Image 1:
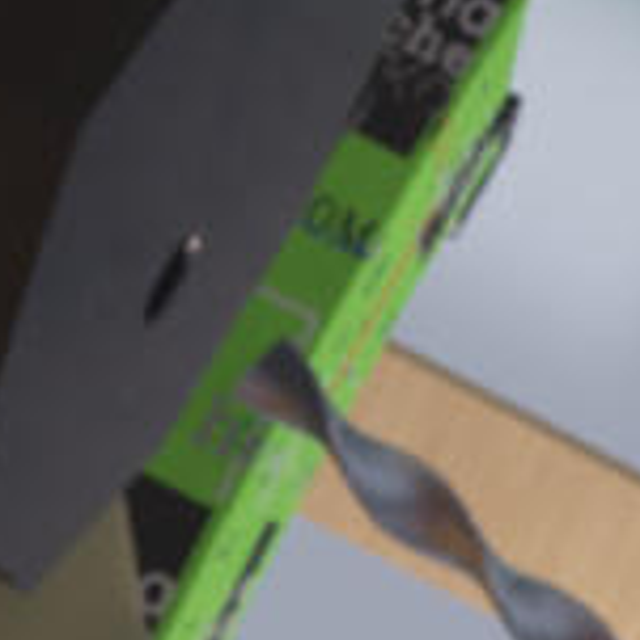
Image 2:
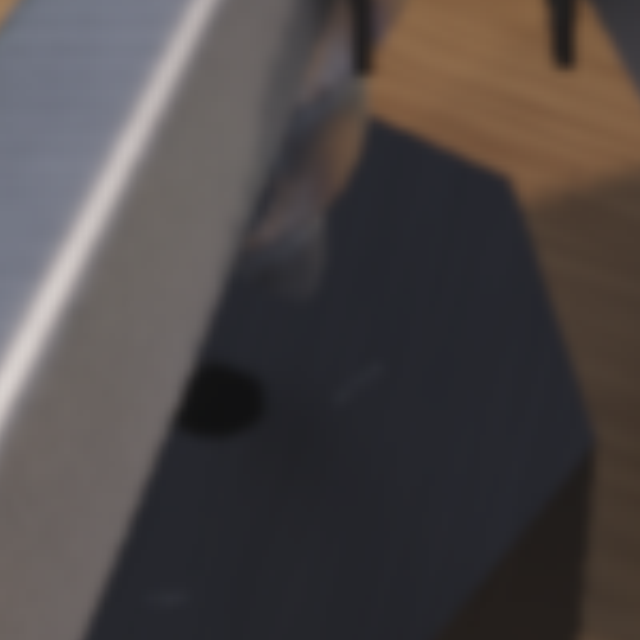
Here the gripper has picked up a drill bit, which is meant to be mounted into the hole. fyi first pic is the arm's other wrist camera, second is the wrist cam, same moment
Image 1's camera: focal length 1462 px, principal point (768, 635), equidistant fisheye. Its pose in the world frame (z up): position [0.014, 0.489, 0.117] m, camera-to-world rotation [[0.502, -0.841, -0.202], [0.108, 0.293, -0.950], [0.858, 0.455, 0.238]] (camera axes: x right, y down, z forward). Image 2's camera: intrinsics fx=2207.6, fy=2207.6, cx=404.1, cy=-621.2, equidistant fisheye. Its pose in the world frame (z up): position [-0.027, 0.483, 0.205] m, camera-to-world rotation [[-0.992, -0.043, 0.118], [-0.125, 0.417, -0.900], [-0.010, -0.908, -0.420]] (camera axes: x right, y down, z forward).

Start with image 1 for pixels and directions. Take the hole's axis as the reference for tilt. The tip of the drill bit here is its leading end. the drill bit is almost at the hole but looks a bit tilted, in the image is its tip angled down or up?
its tip is angled up.
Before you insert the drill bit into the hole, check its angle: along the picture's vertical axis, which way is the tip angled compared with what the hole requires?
Up
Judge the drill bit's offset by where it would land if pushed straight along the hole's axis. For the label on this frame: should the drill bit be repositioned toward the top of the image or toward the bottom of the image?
Top
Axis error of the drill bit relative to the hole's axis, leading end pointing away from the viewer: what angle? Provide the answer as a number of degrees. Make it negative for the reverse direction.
3.6
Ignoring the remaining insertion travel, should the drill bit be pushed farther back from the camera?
No.
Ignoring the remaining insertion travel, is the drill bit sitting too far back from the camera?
Yes.
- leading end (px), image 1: (258, 364)
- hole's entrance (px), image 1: (171, 280)
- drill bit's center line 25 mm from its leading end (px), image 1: (531, 609)
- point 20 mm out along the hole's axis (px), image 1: (440, 422)
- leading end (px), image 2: (272, 275)
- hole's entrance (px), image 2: (214, 396)
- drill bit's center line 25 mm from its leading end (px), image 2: (346, 21)
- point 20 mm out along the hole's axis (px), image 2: (191, 177)
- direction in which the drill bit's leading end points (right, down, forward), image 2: [-0.20, 0.82, 0.53]
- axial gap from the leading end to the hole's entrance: 7.0 mm
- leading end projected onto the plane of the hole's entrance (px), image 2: (277, 346)
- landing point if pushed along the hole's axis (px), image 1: (170, 317)
